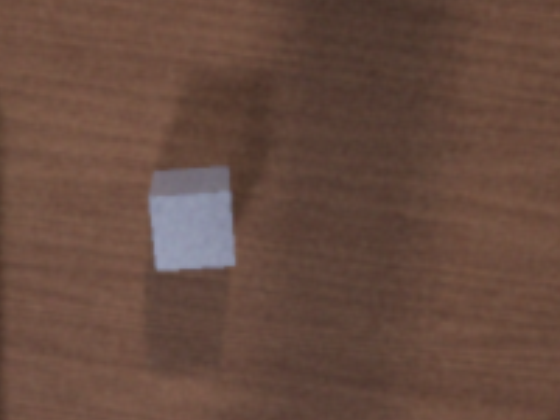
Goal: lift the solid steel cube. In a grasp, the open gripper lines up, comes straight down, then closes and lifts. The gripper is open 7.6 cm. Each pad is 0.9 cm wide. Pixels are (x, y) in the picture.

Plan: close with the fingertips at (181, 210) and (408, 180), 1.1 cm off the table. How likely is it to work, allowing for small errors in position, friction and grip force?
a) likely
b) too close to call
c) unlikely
c
